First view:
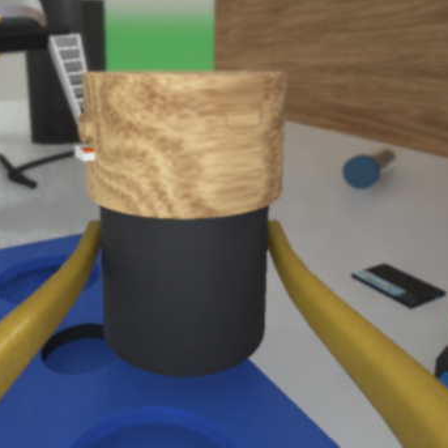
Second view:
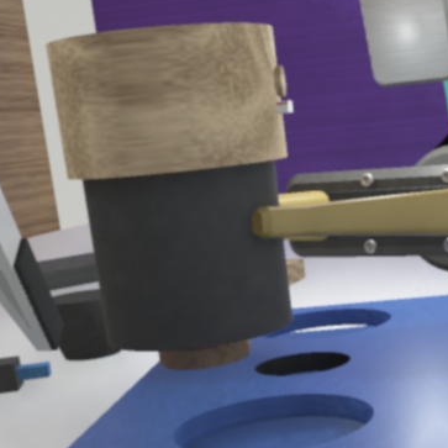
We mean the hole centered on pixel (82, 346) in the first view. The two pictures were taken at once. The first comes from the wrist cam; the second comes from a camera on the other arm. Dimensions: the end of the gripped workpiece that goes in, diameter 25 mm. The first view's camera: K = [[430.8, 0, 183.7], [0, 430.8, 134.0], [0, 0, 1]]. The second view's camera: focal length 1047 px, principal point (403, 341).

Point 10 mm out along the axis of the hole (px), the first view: (81, 317)
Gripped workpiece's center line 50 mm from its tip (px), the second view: (180, 176)
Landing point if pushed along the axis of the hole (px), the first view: (184, 345)
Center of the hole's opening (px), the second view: (302, 363)
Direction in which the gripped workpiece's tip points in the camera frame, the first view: [0.00, 0.99, 0.16]
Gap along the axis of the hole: 0.2 mm
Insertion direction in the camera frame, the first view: [0.00, 0.99, 0.16]
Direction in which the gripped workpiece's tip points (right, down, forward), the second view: [0.09, 0.97, 0.22]
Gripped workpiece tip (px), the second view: (206, 358)
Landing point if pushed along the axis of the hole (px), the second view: (206, 359)
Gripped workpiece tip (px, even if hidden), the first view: (184, 344)
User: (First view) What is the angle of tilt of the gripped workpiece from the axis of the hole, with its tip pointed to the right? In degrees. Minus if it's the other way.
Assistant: 0.0
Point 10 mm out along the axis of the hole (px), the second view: (298, 326)
